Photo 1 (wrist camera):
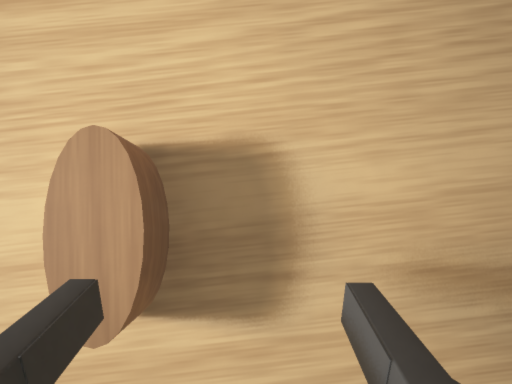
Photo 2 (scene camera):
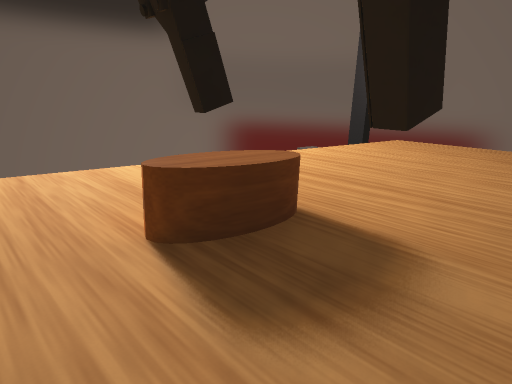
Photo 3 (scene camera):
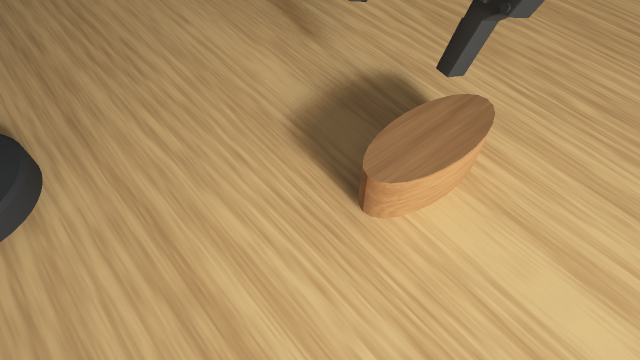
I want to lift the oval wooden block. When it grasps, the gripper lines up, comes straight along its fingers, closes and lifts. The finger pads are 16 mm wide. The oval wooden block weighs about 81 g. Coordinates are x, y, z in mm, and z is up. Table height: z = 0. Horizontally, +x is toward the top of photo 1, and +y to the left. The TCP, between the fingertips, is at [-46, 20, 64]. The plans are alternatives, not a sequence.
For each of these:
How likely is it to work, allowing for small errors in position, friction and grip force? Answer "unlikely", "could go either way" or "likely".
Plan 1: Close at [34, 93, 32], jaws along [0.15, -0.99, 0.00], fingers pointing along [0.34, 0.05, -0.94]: unlikely
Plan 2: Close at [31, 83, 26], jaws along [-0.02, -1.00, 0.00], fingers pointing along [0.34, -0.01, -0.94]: could go either way
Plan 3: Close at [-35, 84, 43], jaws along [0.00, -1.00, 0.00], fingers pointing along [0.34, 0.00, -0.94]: unlikely
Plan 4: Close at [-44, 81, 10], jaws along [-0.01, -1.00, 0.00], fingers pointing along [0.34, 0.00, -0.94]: likely
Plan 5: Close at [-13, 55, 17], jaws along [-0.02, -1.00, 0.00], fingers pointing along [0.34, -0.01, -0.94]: unlikely
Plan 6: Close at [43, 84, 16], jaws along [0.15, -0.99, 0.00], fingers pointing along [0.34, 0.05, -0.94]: unlikely
